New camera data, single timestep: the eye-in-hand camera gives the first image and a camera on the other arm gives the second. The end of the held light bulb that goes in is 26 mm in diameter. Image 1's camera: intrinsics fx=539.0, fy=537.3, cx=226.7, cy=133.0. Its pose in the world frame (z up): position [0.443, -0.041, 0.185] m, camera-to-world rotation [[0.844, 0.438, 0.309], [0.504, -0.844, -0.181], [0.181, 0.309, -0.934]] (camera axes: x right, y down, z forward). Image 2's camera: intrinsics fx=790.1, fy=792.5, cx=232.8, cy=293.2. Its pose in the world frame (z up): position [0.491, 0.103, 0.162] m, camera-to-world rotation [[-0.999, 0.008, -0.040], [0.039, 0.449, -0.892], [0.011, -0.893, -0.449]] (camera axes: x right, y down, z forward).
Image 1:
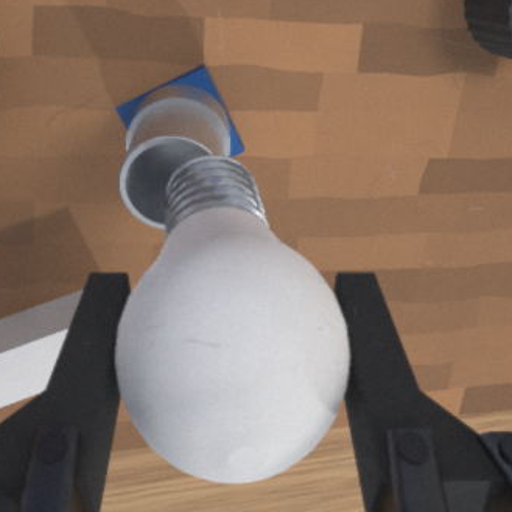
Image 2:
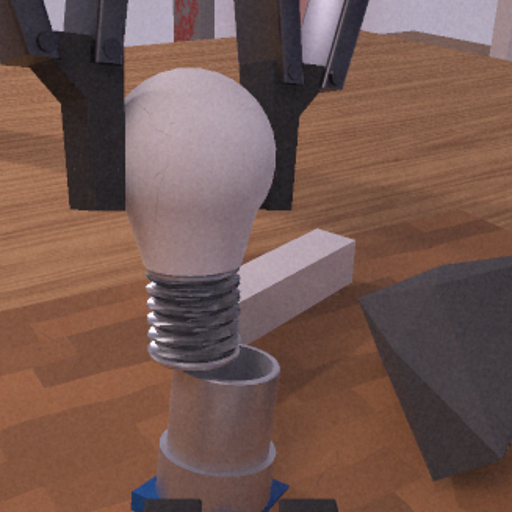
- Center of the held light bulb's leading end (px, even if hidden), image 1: x=211, y=192
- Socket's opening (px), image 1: x=172, y=185
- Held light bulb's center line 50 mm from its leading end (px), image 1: x=230, y=331
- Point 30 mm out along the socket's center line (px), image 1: x=162, y=246
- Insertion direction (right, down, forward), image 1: [-0.02, -0.38, 0.92]
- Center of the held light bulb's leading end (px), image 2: x=194, y=354
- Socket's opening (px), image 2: x=227, y=361
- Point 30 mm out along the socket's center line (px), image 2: x=238, y=259
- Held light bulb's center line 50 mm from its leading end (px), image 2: x=191, y=172
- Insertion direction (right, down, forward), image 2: [-0.11, 0.95, 0.31]
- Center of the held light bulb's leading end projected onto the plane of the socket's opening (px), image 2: x=193, y=366
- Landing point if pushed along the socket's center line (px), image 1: x=211, y=186
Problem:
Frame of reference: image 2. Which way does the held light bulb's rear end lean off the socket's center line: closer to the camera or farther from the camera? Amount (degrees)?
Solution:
Farther, 1°
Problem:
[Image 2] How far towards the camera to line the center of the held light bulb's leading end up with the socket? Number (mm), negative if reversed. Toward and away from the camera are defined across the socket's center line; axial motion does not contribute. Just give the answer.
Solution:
-6.1
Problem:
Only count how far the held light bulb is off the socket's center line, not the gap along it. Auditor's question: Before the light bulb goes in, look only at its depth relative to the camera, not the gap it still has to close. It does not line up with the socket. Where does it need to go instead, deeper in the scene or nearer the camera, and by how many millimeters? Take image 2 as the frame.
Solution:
Deeper in the scene, 6.1 mm
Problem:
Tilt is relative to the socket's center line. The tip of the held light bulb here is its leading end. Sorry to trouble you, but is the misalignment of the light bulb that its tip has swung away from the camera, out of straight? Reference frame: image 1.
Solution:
No
